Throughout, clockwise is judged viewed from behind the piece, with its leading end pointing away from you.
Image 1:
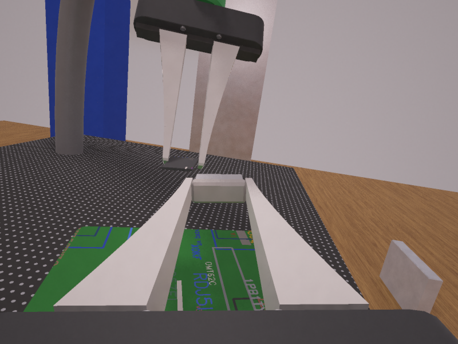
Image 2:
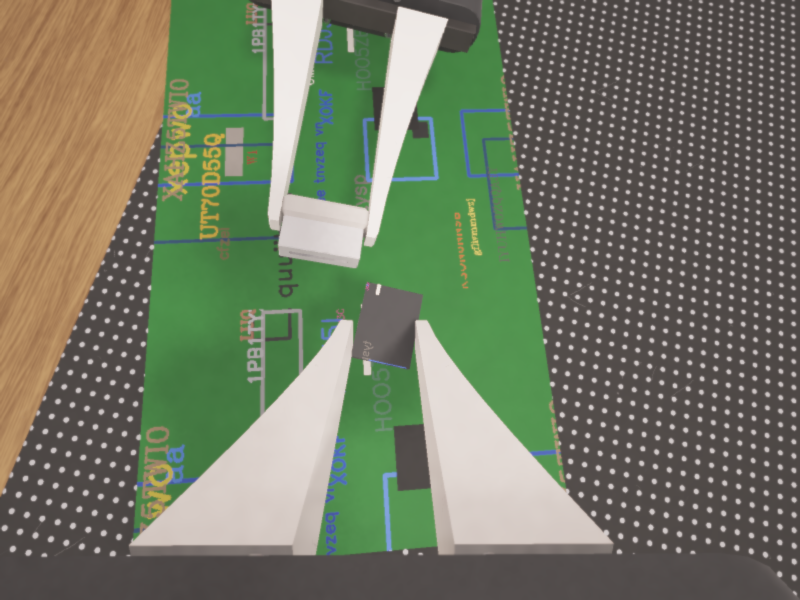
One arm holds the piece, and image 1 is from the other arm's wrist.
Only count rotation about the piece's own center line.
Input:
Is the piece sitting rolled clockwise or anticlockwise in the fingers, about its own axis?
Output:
clockwise
